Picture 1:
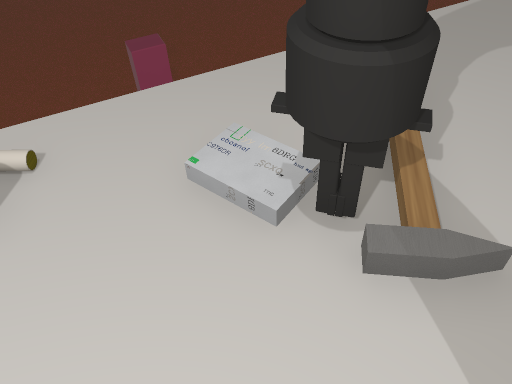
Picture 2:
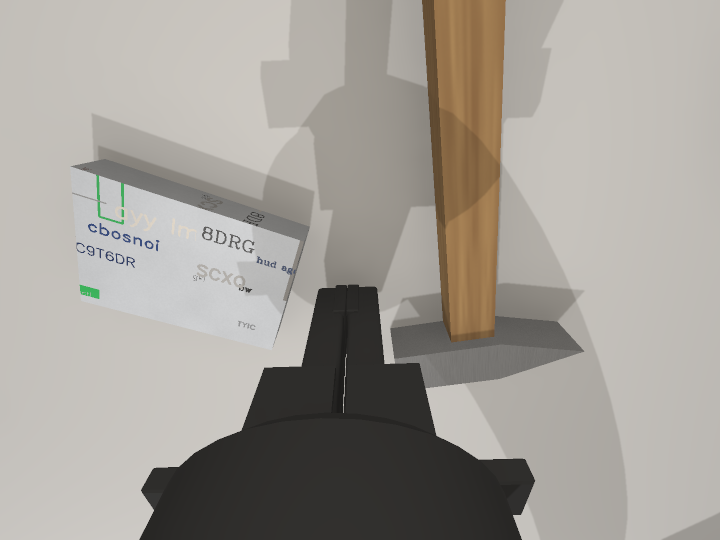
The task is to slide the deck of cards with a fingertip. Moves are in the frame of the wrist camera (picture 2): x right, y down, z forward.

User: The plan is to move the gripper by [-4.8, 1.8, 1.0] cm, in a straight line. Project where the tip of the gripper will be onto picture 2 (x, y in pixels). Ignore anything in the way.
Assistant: [259, 338]

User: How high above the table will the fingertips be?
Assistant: 1.2 cm

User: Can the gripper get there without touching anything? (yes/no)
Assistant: no

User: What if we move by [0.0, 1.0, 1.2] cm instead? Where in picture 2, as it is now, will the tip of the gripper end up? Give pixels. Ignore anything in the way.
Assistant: [349, 321]
